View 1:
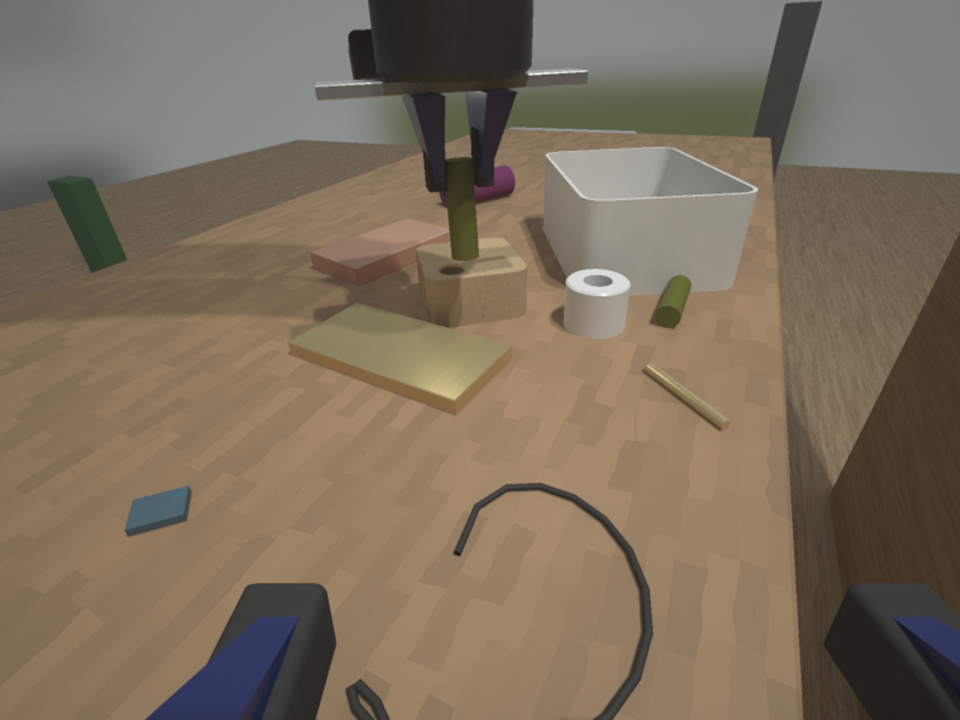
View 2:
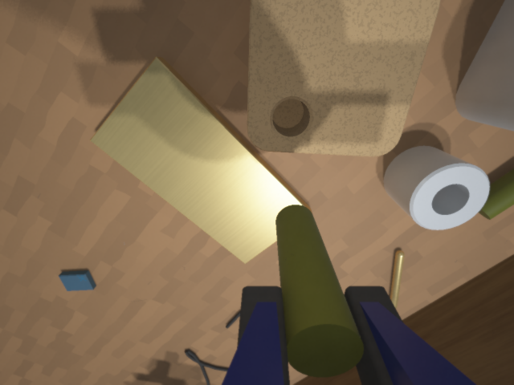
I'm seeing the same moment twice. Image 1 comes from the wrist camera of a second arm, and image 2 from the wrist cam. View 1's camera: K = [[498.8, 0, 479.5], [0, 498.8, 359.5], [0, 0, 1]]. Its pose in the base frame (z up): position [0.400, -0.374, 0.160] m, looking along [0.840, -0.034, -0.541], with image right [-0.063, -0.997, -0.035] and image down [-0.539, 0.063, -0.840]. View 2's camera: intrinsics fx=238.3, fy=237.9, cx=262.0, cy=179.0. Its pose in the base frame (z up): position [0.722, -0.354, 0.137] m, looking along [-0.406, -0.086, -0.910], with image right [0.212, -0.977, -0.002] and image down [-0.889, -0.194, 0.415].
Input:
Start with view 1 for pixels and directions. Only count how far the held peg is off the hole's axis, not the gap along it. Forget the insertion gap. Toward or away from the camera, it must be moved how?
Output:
Away from the camera

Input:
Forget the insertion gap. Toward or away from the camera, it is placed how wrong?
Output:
Too much toward the camera

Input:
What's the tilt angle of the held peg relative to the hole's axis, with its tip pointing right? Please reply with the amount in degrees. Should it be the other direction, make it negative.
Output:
1

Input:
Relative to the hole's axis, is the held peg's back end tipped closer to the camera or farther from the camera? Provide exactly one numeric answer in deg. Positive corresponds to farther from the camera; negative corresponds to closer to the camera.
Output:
4
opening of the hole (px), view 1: (451, 269)
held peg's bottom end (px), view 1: (465, 256)
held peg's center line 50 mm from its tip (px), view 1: (458, 162)
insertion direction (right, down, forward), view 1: [0.03, 0.84, 0.54]
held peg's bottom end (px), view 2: (294, 221)
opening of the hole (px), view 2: (291, 119)
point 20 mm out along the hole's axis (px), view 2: (297, 129)
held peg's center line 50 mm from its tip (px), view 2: (322, 343)
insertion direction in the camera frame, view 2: [0.00, -0.41, 0.91]
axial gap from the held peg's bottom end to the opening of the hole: 22.0 mm
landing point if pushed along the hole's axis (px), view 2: (289, 195)
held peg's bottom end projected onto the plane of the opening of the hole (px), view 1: (467, 292)
